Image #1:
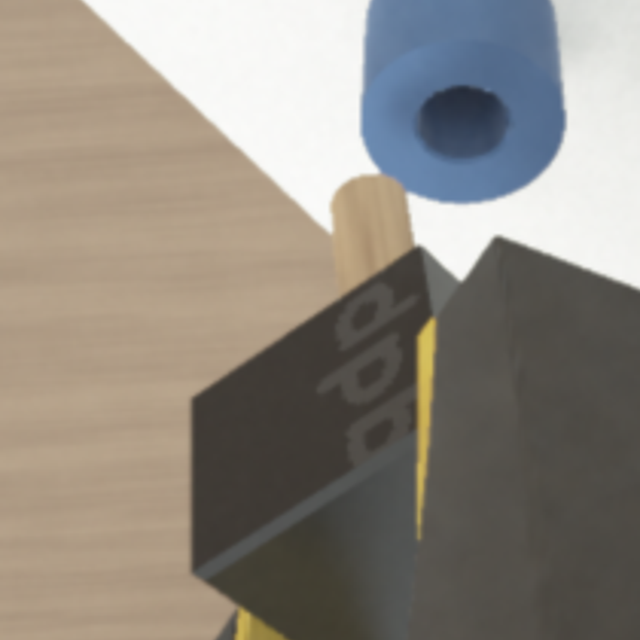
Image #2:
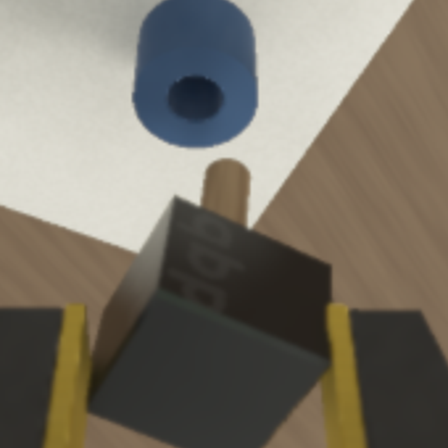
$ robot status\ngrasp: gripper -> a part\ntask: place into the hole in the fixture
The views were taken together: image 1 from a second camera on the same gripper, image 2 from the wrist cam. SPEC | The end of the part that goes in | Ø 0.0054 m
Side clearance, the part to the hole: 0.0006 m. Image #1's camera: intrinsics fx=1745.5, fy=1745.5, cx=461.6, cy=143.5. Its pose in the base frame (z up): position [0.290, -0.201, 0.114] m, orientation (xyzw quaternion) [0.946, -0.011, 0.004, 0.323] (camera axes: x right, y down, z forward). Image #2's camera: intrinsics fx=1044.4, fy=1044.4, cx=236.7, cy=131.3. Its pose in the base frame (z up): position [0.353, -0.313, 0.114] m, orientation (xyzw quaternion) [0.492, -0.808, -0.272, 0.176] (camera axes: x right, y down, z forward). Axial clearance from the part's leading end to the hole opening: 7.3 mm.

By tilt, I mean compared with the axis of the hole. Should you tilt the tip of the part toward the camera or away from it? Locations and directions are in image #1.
toward
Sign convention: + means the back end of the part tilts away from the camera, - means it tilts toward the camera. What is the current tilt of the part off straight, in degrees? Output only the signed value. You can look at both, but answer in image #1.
-2
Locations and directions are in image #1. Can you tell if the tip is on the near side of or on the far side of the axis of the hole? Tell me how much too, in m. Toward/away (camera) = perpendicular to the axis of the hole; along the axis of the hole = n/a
Far side, 0.0011 m
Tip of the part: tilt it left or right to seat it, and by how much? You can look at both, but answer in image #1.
Right by 6°
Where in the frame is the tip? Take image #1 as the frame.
x=368, y=201
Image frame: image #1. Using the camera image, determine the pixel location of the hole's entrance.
x=462, y=125
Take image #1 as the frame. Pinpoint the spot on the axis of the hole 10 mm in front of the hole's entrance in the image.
x=465, y=215
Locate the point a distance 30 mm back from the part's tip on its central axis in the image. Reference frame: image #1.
x=413, y=534
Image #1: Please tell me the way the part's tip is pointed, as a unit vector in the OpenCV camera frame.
[-0.13, -0.58, 0.80]
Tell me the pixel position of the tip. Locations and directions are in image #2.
x=227, y=175
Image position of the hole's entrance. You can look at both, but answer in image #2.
x=195, y=99
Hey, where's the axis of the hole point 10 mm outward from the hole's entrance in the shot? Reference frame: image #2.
x=194, y=153
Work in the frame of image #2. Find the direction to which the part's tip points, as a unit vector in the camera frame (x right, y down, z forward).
[0.06, -0.54, 0.84]
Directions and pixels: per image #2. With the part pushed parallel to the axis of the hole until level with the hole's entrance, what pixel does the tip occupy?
x=227, y=136
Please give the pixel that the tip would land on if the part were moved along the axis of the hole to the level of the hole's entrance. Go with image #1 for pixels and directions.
x=371, y=136
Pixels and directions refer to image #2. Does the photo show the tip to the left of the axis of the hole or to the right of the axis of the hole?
Right
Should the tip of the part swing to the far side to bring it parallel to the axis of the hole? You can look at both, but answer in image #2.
No
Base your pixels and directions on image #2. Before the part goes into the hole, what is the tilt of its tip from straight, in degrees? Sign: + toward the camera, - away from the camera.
-5°
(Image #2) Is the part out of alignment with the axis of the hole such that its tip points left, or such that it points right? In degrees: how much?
Right, 5°
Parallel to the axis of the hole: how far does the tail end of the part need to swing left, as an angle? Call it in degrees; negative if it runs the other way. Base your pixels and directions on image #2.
-5
